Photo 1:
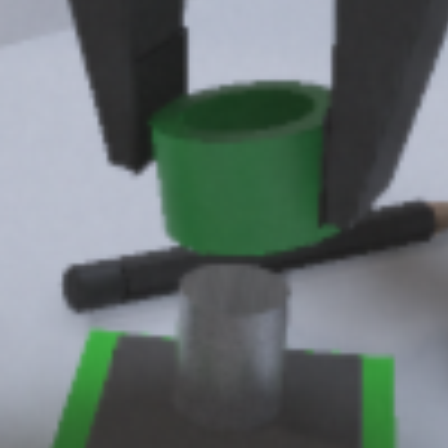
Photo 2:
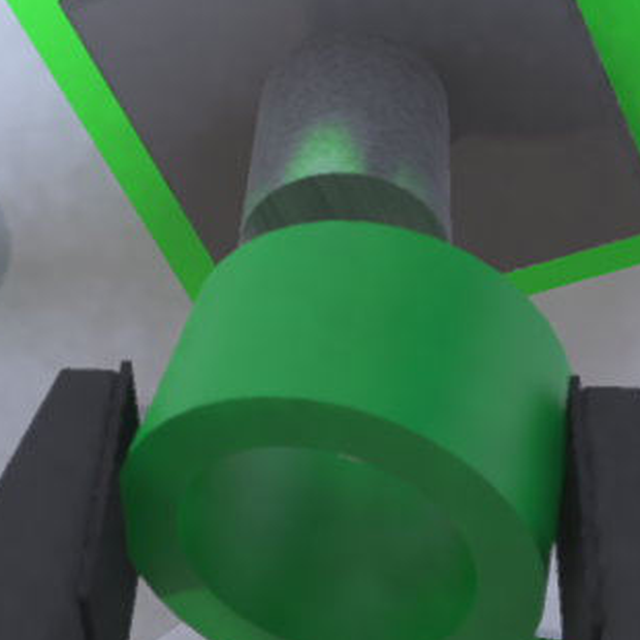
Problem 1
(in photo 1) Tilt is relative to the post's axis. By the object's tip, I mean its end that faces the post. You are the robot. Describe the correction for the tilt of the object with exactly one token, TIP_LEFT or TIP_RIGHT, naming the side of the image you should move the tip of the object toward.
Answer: TIP_LEFT
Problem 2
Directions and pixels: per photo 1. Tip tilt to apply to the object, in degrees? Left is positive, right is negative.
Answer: +10°
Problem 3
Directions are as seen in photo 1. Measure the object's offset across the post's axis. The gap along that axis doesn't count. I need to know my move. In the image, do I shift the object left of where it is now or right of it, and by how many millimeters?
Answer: Left of it, 2.8 mm
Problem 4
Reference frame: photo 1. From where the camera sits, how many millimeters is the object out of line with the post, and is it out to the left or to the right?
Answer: 2.8 mm, to the right
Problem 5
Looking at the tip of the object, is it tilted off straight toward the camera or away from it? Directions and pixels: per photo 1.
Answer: Toward
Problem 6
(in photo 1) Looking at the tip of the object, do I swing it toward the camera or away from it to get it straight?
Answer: Away
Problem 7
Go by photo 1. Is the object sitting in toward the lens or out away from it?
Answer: in
